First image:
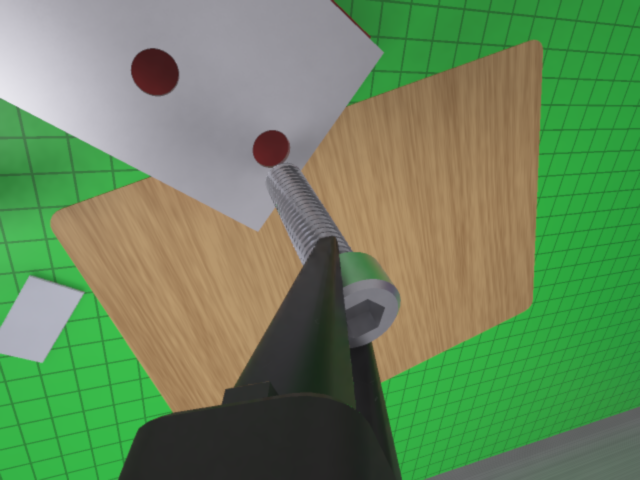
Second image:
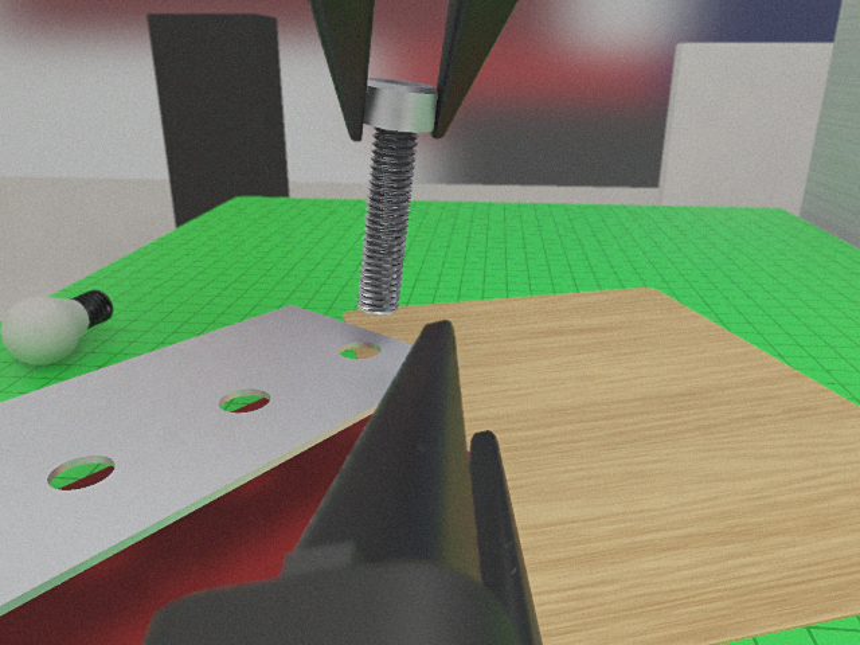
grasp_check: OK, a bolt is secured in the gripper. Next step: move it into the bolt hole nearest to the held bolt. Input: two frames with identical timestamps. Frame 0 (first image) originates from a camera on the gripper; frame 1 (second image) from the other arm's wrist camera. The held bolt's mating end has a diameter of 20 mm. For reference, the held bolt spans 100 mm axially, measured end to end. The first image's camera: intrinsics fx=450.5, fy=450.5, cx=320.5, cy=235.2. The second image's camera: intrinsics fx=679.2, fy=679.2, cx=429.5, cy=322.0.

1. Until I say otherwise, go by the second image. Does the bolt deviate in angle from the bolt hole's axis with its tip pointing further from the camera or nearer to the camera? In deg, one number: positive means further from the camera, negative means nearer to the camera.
+3
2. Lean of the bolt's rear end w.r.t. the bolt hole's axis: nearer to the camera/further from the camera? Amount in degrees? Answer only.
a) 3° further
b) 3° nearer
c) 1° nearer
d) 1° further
b
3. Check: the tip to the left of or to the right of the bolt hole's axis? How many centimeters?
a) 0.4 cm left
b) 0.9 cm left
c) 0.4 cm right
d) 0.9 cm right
d
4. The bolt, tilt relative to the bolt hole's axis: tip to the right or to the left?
Left
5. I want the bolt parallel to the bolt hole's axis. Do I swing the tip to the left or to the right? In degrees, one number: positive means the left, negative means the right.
-7
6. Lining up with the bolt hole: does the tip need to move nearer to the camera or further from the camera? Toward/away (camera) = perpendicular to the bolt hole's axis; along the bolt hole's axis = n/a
Further
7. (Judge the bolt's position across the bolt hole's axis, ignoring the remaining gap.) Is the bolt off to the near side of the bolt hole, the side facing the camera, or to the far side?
near
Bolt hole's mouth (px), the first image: (271, 149)
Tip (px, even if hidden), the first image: (283, 179)
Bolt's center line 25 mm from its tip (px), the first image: (297, 205)
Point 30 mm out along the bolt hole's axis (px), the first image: (288, 167)
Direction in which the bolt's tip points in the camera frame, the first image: [-0.32, -0.56, 0.77]
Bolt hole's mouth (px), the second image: (359, 350)
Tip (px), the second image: (377, 307)
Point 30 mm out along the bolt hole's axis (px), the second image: (357, 290)
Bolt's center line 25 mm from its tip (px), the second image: (383, 256)
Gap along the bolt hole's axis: 2.2 cm
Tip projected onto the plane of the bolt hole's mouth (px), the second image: (379, 350)
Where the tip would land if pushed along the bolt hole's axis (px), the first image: (272, 166)
